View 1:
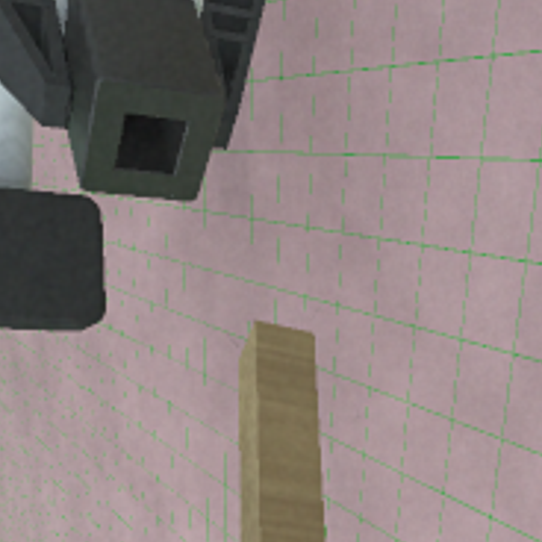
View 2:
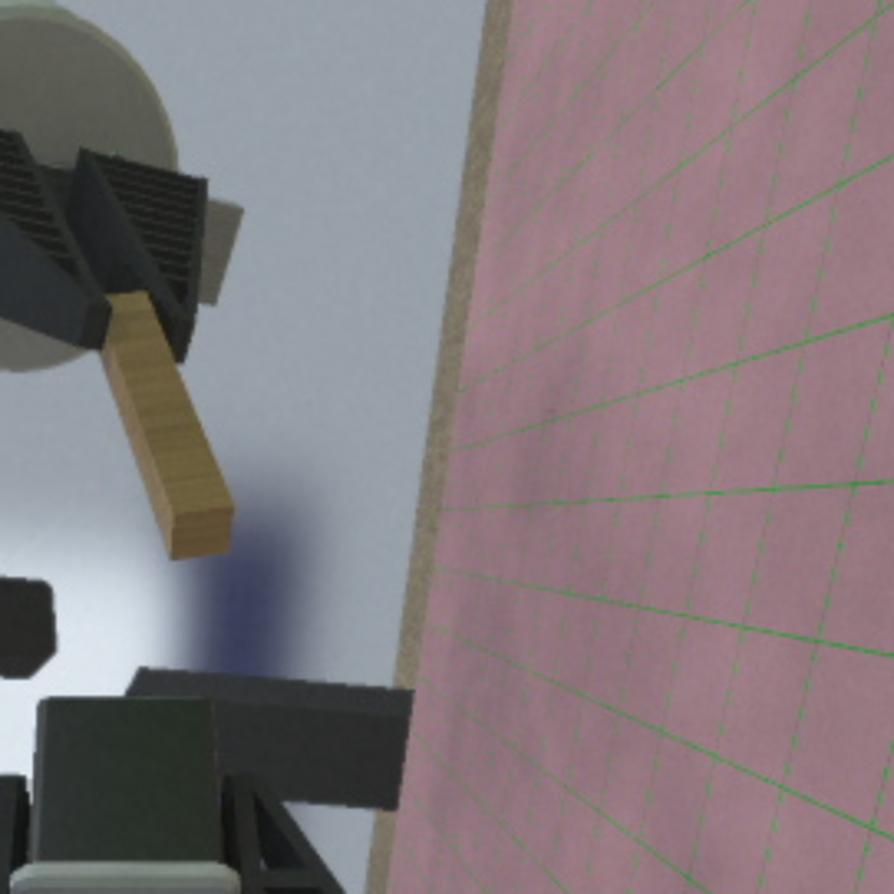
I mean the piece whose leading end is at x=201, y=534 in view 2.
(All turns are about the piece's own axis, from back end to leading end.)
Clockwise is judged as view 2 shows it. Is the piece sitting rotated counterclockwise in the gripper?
yes
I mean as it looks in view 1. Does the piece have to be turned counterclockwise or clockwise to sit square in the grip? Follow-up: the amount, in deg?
18 degrees counterclockwise
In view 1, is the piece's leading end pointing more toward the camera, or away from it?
away
